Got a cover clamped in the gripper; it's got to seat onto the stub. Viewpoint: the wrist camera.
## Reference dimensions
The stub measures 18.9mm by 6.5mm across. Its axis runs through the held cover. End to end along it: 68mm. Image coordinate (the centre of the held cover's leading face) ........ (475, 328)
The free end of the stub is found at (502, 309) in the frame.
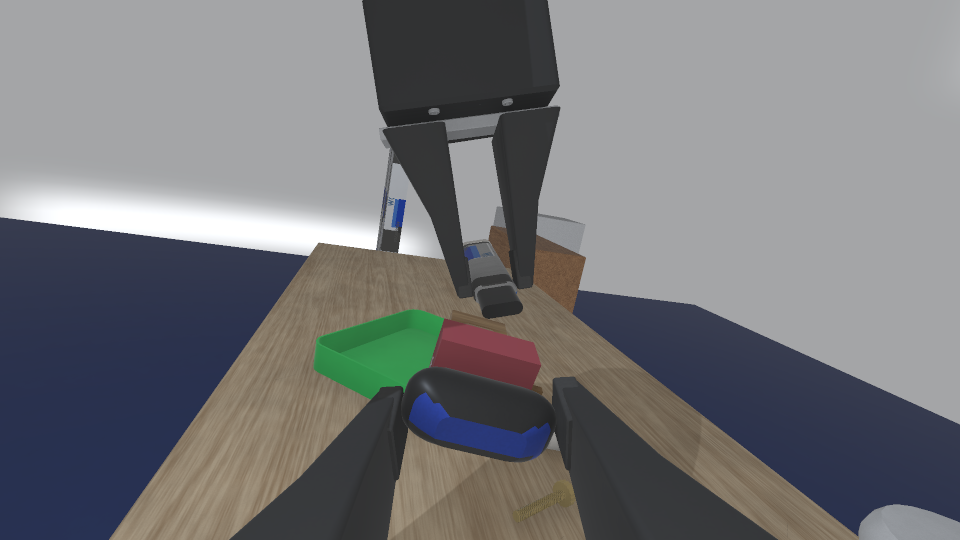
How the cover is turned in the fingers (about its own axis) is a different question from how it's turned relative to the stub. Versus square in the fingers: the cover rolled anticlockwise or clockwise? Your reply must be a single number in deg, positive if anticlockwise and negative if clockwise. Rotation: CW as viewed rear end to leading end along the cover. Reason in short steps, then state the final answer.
Across its leading end, its midline runs from (448, 321) to (501, 335)
Square in the fingers, that would run from (447, 329) to (503, 326)
So it's rolled about 20° clockwise
So: -20
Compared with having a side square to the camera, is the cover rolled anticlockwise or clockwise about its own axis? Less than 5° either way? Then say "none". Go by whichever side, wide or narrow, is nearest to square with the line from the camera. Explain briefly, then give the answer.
Across its leading end, its midline runs from (448, 321) to (501, 335)
Square to the camera, that would run from (447, 329) to (503, 326)
So it's rolled about 20° clockwise
So: Clockwise
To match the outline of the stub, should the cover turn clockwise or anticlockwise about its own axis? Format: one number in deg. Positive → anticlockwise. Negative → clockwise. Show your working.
Across its leading end, its midline runs from (448, 321) to (501, 335)
Matched to the stub, that would run from (447, 331) to (502, 324)
So it's rolled about 25° clockwise
So: +25
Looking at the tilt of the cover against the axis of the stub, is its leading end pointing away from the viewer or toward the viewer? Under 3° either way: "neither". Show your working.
If it were straight, the cover would be seen about 25° from end-on
It's seen about 27° from end-on
Its rear end leans 27 - 25 = 2° away from the viewer, so its leading end points toward the viewer
So: neither
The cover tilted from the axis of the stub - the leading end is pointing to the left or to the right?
Right
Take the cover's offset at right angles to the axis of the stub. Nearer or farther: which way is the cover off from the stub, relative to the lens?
Farther
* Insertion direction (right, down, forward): [-0.10, -0.27, 0.96]
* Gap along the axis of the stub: 7.5 mm
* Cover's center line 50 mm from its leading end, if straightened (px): (489, 392)
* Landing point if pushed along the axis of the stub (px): (473, 321)
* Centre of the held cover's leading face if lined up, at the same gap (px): (505, 316)
